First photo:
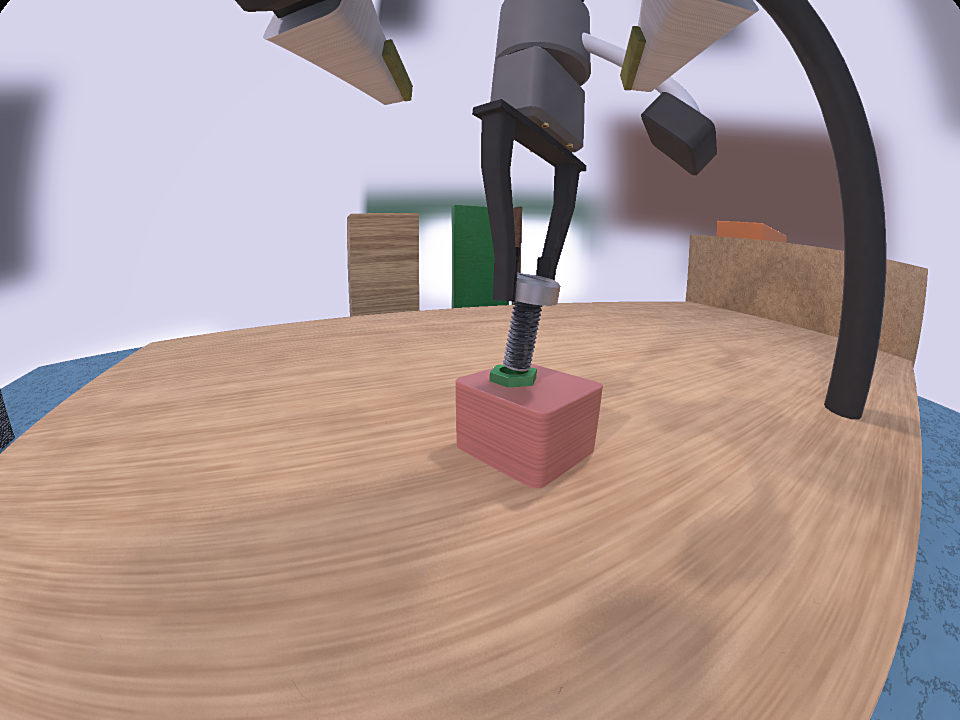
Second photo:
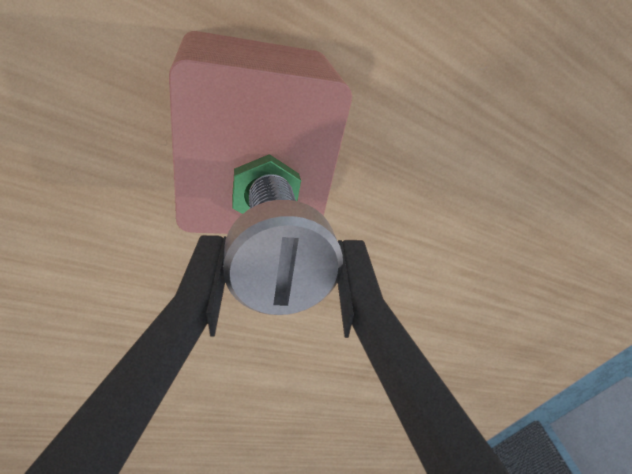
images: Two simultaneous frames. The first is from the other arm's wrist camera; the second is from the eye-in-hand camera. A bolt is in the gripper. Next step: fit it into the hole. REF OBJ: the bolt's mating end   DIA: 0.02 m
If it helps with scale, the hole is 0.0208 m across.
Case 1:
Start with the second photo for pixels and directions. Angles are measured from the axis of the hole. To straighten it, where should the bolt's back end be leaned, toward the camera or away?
It should be leaned away from the camera.
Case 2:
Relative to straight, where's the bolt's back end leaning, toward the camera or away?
It's leaning toward the camera.
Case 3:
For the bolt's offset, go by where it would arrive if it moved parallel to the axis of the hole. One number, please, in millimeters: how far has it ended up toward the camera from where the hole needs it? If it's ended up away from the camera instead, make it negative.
+3 mm
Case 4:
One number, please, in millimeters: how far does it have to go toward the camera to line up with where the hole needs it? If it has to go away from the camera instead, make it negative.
-3 mm
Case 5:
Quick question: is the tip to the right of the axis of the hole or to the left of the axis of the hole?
Right
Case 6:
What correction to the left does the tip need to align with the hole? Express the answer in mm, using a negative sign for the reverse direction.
2
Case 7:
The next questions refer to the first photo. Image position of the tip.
[516, 366]
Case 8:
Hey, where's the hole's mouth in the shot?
[513, 370]
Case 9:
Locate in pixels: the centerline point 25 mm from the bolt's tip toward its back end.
[523, 331]
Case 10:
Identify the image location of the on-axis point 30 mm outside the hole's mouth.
[515, 328]
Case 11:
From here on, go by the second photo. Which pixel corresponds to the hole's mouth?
[266, 195]
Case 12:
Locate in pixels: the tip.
[270, 193]
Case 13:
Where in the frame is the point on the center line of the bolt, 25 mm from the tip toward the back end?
[275, 218]
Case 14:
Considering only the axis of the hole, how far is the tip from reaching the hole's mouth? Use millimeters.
4 mm
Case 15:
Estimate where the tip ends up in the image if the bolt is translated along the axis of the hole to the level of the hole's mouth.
[270, 189]
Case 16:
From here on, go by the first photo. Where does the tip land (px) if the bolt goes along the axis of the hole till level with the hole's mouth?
[516, 371]
